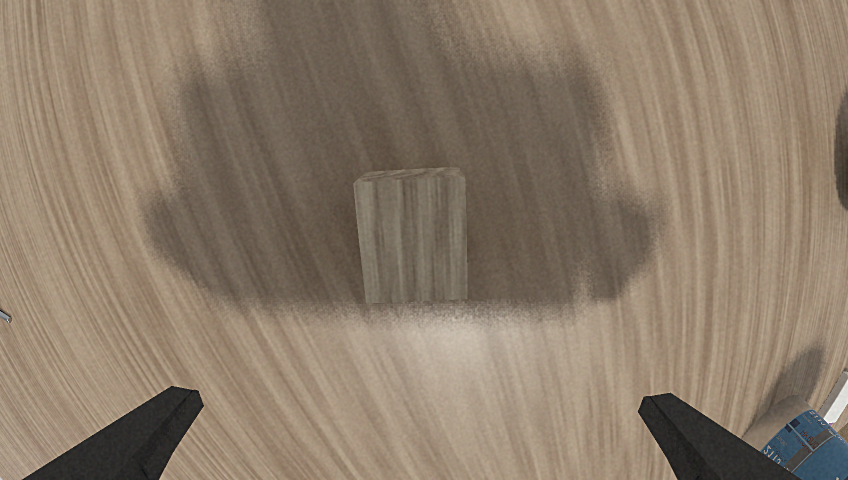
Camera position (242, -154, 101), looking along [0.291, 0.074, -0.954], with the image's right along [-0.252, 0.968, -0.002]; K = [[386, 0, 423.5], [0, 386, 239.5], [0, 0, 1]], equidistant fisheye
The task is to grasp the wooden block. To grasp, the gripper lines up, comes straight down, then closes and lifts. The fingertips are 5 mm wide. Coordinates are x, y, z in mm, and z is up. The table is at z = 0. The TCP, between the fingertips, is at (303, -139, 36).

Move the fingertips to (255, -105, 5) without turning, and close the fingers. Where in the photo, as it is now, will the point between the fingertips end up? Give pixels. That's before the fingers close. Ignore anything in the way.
(586, 220)

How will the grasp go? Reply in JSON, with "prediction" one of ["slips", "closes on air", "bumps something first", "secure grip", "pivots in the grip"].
{"prediction": "bumps something first"}

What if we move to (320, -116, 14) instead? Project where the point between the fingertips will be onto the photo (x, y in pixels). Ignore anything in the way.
(480, 418)

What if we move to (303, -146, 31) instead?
(392, 398)
